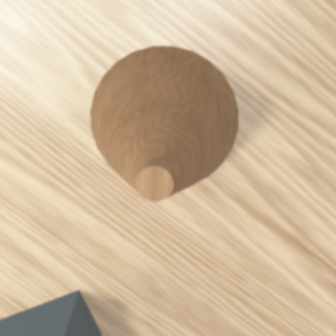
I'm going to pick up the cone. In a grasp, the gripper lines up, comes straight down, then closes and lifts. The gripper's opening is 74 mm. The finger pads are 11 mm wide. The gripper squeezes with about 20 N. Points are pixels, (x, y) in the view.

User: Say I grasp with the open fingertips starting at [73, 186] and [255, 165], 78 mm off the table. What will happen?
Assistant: It's held firmly, and lifts cleanly.
